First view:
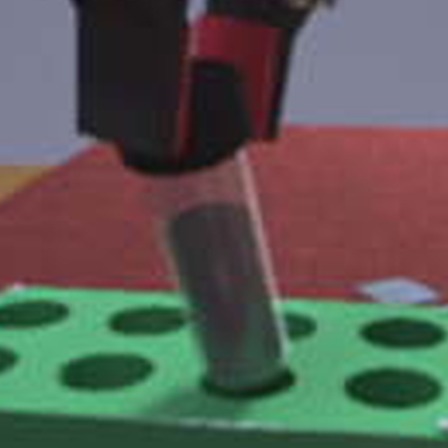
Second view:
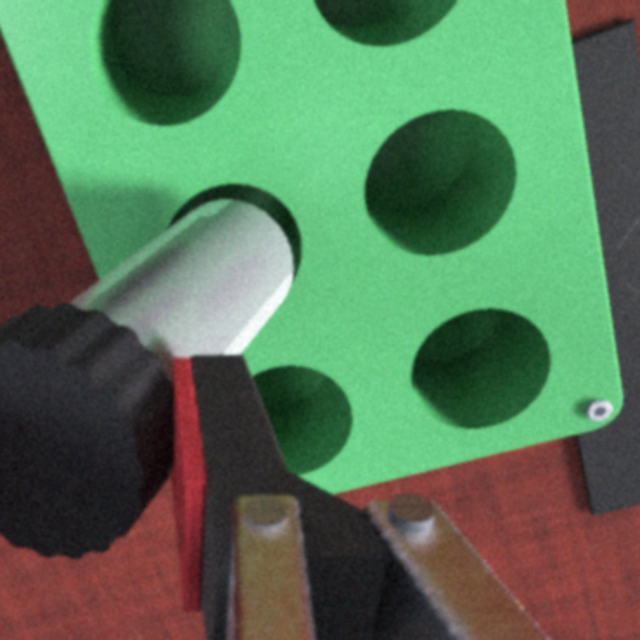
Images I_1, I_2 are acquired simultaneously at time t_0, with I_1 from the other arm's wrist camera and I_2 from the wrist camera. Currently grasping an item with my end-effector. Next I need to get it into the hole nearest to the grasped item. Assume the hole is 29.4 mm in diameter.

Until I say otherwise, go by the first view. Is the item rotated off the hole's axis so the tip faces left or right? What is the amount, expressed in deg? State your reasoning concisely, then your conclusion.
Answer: Tip at [245, 360]
50 mm back along its center line: [205, 212]
If it were straight, that would be at [237, 188]
The difference has a component of 33.0 px left
At about 3.84 px/mm, that's 33.0 / 3.84 = 8.6 mm
Its rear end leans asin(8.6 / 50) = 10° that way, so its tip points right
Final answer: right, 10°
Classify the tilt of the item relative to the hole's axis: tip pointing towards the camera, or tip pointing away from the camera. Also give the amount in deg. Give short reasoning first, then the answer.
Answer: If it were straight, the item would be seen about 67° from end-on
It's seen about 51° from end-on
Its rear end leans 67 - 51 = 16° towards the camera, so its tip points away from the camera
Final answer: away, 16°
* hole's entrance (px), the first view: [246, 379]
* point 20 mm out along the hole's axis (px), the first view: [243, 315]
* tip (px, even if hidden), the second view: [231, 261]
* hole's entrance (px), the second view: [232, 252]
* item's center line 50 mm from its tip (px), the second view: [133, 356]
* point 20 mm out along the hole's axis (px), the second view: [233, 285]
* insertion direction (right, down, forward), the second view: [0.10, -0.47, 0.88]
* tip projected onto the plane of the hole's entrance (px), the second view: [231, 252]
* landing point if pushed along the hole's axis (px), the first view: [246, 379]
